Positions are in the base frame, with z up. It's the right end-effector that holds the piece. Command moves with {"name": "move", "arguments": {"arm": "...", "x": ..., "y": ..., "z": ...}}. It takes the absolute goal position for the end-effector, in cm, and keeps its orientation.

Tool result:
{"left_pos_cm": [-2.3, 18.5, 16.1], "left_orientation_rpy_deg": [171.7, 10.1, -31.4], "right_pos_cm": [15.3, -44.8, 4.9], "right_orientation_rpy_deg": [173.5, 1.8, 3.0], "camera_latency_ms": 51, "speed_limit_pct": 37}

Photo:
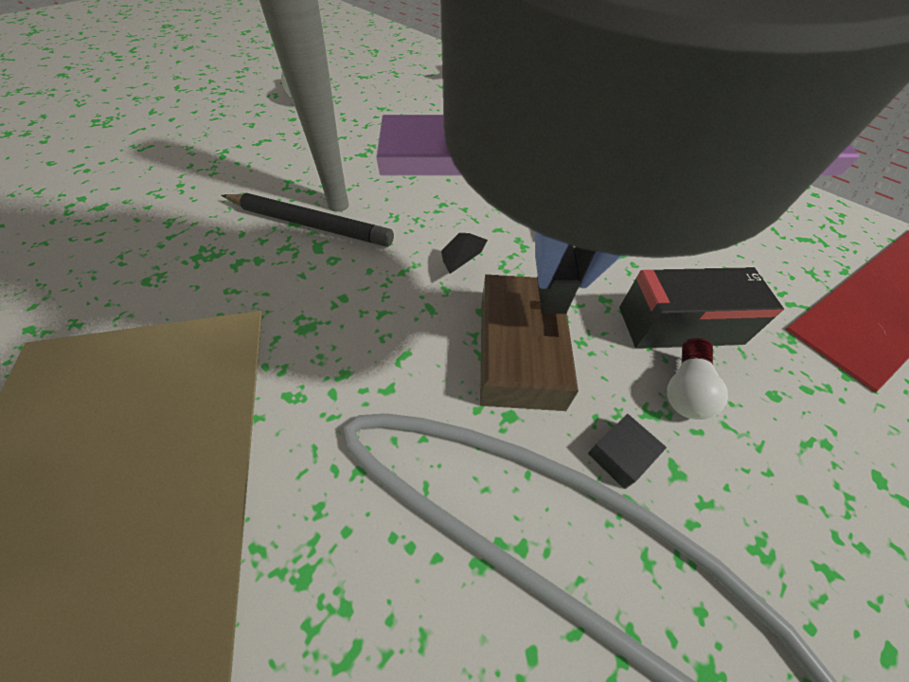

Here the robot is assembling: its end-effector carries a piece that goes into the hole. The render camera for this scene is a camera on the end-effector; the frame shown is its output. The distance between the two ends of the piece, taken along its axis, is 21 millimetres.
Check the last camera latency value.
51 ms
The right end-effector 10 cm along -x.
{"name": "move", "arguments": {"arm": "right", "x": 5.3, "y": -44.8, "z": 4.9}}
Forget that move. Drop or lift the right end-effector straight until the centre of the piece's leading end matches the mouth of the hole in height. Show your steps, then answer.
Now at [15.3, -44.8, 4.9]
Move by [0.0, 0.0, -1.4]
x: 15.3 + 0.0 = 15.3
y: -44.8 + 0.0 = -44.8
z: 4.9 - 1.4 = 3.5
Answer: {"name": "move", "arguments": {"arm": "right", "x": 15.3, "y": -44.8, "z": 3.5}}
